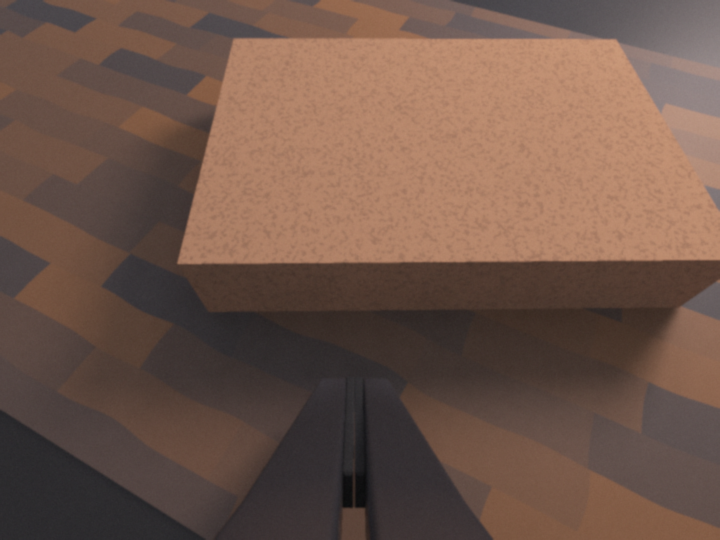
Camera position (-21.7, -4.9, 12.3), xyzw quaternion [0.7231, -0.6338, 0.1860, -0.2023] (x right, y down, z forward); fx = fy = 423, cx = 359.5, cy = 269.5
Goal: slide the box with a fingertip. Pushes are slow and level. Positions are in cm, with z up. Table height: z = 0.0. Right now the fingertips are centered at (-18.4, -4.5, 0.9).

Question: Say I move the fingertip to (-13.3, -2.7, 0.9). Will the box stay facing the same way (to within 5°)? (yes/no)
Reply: no

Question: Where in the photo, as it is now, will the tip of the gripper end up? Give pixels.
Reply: (323, 230)

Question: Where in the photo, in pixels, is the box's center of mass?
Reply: (435, 160)

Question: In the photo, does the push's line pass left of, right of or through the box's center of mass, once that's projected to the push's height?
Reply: Left of it

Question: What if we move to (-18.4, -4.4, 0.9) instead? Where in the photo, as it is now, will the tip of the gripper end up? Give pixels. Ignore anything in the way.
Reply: (352, 389)
